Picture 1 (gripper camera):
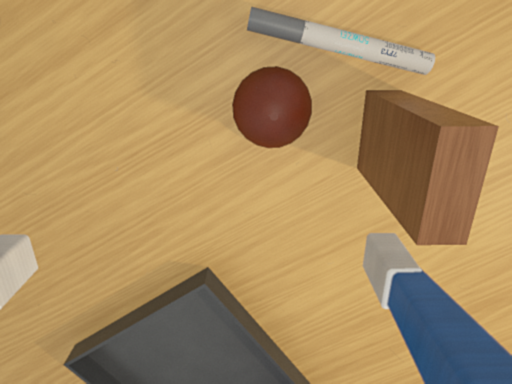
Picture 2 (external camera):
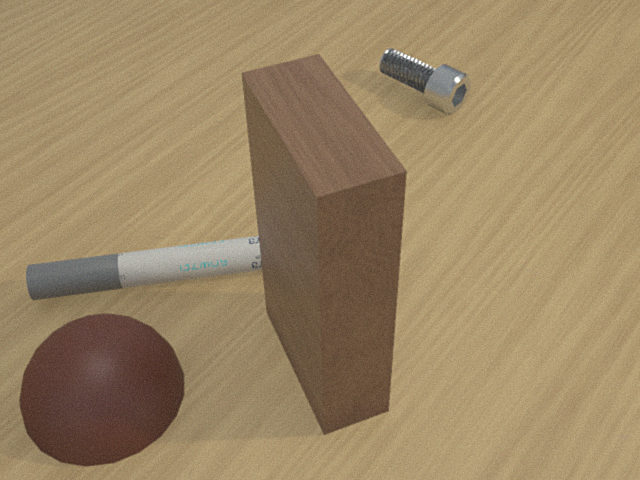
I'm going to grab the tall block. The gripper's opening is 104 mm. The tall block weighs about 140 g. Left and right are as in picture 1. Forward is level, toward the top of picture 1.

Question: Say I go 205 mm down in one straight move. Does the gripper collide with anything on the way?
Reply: Yes.
